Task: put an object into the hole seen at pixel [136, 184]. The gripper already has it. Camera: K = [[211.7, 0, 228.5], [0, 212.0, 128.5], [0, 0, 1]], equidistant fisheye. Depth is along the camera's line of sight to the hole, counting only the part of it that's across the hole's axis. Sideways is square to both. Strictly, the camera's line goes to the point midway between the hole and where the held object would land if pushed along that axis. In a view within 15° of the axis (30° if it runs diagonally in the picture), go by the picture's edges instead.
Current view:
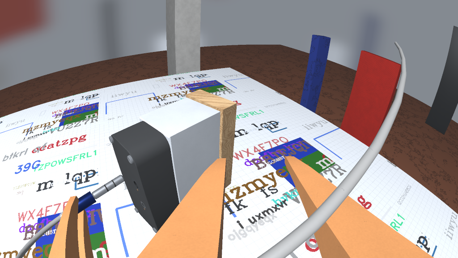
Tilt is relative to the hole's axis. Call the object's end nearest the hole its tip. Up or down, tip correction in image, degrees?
Down 2.1°
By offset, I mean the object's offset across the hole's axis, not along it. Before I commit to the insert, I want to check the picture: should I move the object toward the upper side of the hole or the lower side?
Move it toward the lower side in the picture.
